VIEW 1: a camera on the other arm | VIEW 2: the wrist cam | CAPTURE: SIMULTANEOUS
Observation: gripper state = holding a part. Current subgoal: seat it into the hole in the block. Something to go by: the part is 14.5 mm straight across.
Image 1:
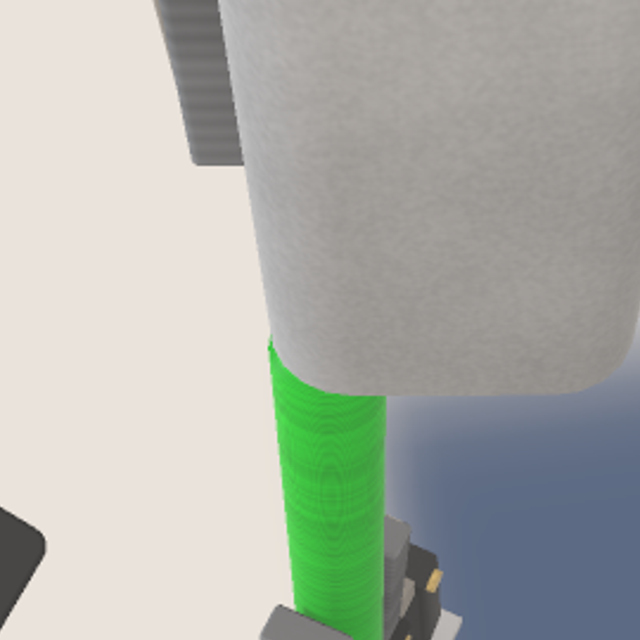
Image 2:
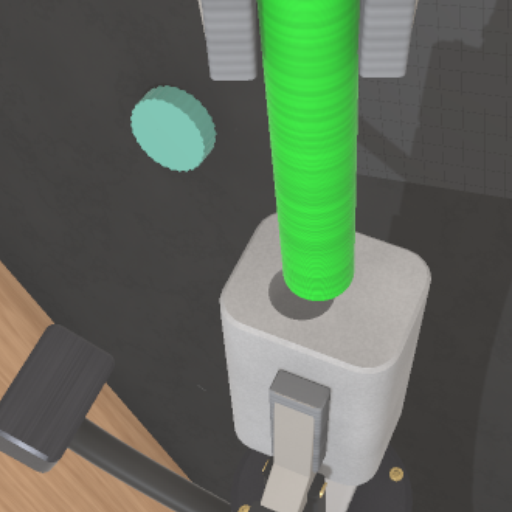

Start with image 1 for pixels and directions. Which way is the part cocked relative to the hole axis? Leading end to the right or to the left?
Right

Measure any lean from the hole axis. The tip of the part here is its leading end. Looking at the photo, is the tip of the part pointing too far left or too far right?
It's pointing too far right.

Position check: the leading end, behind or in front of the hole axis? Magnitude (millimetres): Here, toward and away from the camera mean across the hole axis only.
8.7 mm behind

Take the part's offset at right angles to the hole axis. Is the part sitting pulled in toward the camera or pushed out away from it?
Pushed out away from the camera, 8.7 mm.

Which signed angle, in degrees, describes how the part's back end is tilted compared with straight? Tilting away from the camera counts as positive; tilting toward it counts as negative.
-2°
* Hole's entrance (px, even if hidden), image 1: (416, 254)
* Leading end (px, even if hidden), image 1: (327, 340)
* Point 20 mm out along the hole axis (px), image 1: (416, 363)
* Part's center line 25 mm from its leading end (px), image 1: (332, 451)
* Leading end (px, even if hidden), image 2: (318, 273)
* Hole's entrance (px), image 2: (301, 291)
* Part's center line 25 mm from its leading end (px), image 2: (315, 198)
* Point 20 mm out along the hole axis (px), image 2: (302, 241)
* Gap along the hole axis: 27.1 mm
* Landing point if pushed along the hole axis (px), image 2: (315, 340)
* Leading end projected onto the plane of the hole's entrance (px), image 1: (312, 192)

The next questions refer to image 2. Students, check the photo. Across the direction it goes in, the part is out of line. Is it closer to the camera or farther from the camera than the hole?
Closer

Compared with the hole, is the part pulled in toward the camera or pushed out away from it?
Pulled in
